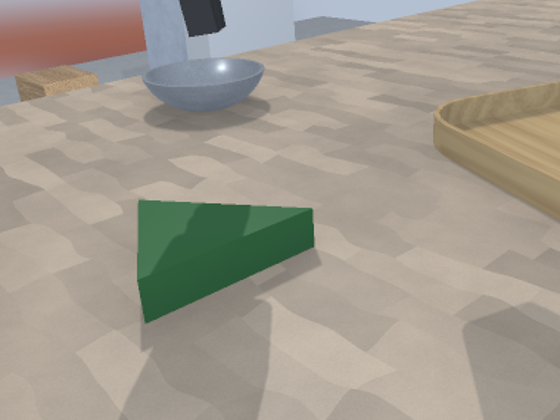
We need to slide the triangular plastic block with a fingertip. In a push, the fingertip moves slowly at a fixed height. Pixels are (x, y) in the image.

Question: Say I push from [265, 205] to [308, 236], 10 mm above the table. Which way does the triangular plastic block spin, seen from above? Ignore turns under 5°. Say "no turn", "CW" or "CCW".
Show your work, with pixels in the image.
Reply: In the image, it goes mostly right.
The center of mass is at [201, 245].
The push's line passes above the center of mass.
Pushing right, above the center of mass, turns it clockwise.
Answer: CW
